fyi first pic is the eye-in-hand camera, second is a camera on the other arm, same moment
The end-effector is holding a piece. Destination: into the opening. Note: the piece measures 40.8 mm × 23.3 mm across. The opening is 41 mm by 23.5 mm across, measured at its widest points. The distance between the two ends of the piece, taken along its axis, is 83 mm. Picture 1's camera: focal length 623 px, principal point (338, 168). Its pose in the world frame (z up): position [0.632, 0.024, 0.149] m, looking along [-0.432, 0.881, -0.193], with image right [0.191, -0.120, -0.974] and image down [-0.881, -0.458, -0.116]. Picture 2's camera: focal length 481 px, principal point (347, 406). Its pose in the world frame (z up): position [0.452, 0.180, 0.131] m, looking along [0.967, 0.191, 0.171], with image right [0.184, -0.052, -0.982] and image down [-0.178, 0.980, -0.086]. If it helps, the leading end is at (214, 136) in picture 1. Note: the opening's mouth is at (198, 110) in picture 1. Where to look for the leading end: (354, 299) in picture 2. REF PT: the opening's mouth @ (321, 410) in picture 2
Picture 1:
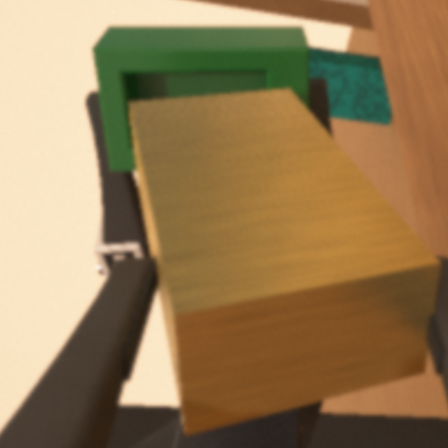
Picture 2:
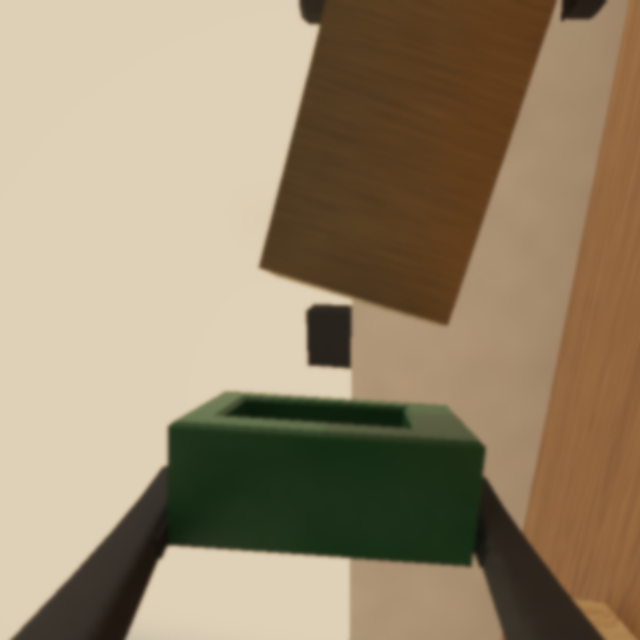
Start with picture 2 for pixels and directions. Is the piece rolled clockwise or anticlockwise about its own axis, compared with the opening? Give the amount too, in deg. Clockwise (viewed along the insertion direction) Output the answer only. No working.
1° clockwise
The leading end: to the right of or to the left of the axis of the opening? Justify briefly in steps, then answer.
Leading end at (354, 299), opening at (321, 410)
Gap along the axis ≈ 25.7 mm
Pushed straight in, it lands at (347, 409)
Its miss has a component of 26.2 px to the right
Scale that way ≈ 4.24 px/mm
Offset = 26.2 / 4.24 = 6.2 mm
So: Right
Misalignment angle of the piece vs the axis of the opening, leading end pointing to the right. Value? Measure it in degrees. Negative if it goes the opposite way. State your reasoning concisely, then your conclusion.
Leading end at (354, 299)
50 mm back along its center line: (423, 65)
If it were straight, that would be at (370, 54)
The difference has a component of 54.1 px to the right
At about 4.77 px/mm, that's 54.1 / 4.77 = 11.3 mm
Its back end leans asin(11.3 / 50) = 13° that way, so its leading end points to the left
So: -13
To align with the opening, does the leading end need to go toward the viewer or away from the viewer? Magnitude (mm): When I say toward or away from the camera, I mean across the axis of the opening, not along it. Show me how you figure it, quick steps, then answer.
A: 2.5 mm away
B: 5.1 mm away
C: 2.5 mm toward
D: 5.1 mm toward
Picture 2: leading end at (354, 299), opening at (321, 410)
Picture 1: leading end at (214, 136), opening at (198, 110)
Let g be the gap along the axis, d the offset away from picture 2's camera, and s the offset to the right in picture 2
s ≈ 6.2 mm
In picture 2 it looks 25.7 mm out along the axis: 0.98 g + 0.2 d - 0.01 s = 25.7
In picture 1 it looks 6.0 mm out along the axis: 0.38 g - 0.89 d - 0.25 s = 6.0
Solving: g = 25.8 mm, d = 2.5 mm
So: C
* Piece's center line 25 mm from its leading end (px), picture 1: (234, 179)
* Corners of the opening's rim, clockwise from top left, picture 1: (123, 74), (266, 72), (267, 144), (132, 147)
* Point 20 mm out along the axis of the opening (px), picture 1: (193, 138)
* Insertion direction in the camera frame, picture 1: [-0.13, -0.46, 0.88]
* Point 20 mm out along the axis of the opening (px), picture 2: (325, 323)
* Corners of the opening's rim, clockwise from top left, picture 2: (219, 415), (245, 396), (404, 406), (414, 428)
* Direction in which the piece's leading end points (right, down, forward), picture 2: [-0.29, 0.94, 0.18]
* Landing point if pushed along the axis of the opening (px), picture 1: (218, 101)
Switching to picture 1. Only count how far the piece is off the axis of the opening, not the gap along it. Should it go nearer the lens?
No
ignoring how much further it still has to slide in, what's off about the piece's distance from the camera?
it's too close
